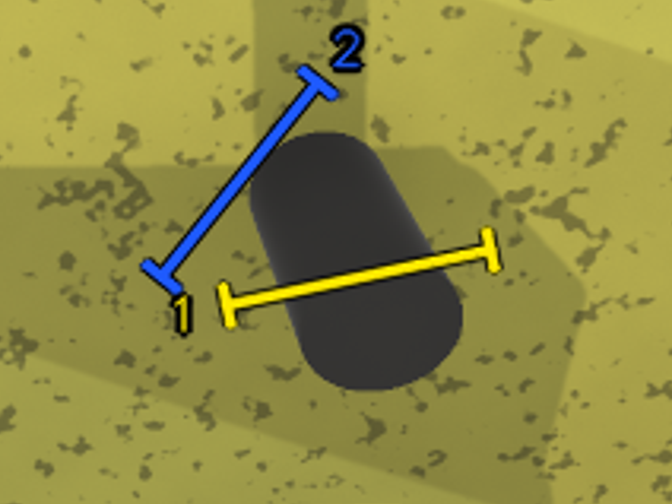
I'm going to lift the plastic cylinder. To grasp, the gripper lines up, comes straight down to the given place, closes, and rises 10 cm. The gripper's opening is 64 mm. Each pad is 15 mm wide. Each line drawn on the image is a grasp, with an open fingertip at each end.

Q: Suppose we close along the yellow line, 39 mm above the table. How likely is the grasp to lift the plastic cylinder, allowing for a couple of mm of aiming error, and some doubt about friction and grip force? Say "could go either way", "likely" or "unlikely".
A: likely
